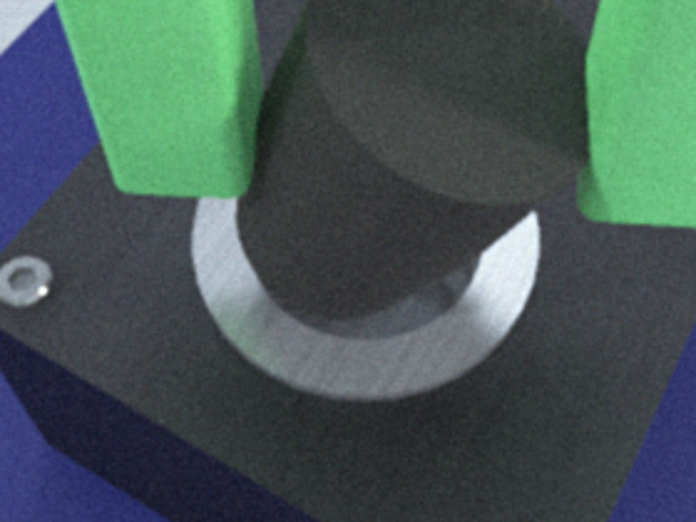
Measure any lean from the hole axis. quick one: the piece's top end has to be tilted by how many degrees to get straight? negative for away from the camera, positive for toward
-3°

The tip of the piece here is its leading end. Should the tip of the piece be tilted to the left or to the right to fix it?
The tip should be tilted to the right.

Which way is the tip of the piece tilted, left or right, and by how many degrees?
Left, 21 degrees

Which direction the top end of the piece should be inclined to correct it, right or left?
It should be inclined to the left.

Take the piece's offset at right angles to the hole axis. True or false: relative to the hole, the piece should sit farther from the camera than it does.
True

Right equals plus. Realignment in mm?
4.0 mm

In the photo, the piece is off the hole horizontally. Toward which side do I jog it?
The right side

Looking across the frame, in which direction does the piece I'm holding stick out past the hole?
To the left.
